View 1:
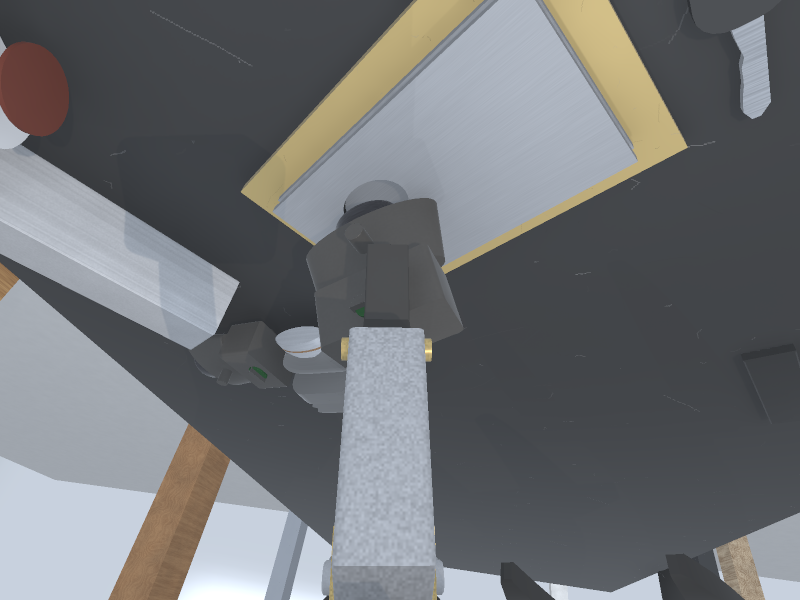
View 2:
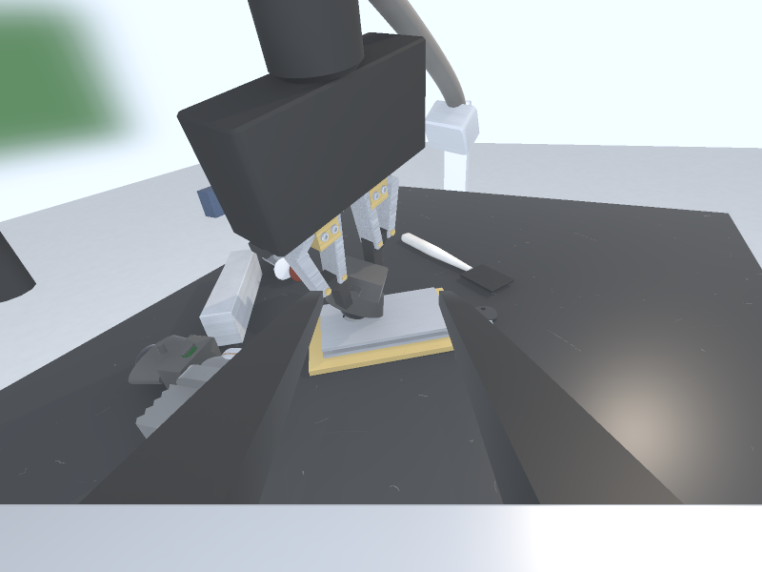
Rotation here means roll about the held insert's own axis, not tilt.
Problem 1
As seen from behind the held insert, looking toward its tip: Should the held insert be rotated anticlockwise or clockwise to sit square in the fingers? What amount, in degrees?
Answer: 23 degrees clockwise
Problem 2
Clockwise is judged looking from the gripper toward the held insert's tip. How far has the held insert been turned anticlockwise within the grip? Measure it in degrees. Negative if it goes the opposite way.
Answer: 23
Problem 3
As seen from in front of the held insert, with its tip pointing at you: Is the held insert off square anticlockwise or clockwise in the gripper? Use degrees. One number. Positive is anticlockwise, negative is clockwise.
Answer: -23
